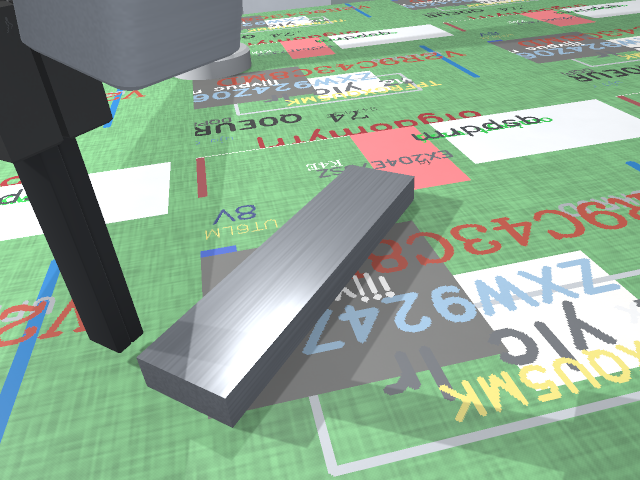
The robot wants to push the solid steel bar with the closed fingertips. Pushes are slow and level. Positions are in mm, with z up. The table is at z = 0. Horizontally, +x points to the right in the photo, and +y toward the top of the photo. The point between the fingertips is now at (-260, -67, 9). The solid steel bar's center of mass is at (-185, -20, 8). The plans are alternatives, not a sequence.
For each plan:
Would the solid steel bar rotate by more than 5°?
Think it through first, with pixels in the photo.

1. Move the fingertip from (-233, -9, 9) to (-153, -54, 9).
Center of mass: (307, 260)
Path: (210, 249) to (382, 301)
Looking along the push, its line passes 14 mm right of the center of mass.
Pushing on the right turns it counterclockwise.
Answer: Yes.

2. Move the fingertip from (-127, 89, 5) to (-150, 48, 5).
Center of mass: (307, 260)
Path: (400, 161) to (369, 193)
Looking along the push, its line passes 3 mm right of the center of mass.
That leaves almost no lever to turn it.
Answer: No.

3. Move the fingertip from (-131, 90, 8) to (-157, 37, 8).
Center of mass: (307, 260)
Path: (393, 156) to (358, 198)
The line of the push goes through the center of mass.
That leaves almost no lever to turn it.
Answer: No.

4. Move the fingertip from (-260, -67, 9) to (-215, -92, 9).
Center of mass: (307, 260)
Path: (117, 336) to (218, 382)
Looking along the push, its line passes 78 mm right of the center of mass.
Pushing on the right turns it counterclockwise.
Answer: Yes.

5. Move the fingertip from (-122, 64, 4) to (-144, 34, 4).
Center of mass: (307, 260)
Path: (413, 179) to (382, 205)
Looking along the push, its line passes 1 mm left of the center of mass.
That leaves almost no lever to turn it.
Answer: No.

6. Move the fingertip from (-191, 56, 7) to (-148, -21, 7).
Center of mass: (307, 260)
Path: (299, 187) to (385, 259)
Looking along the push, its line passes 31 mm left of the center of mass.
Pushing on the left turns it clockwise.
Answer: Yes.

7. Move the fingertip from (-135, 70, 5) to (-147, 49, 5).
Center of mass: (307, 260)
Path: (391, 174) to (375, 191)
Looking along the push, its line passes 1 mm right of the center of mass.
That leaves almost no lever to turn it.
Answer: No.

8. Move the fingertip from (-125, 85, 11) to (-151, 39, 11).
Center of mass: (307, 260)
Path: (403, 155) to (369, 191)
Looking along the push, its line passes 1 mm left of the center of mass.
That leaves almost no lever to turn it.
Answer: No.
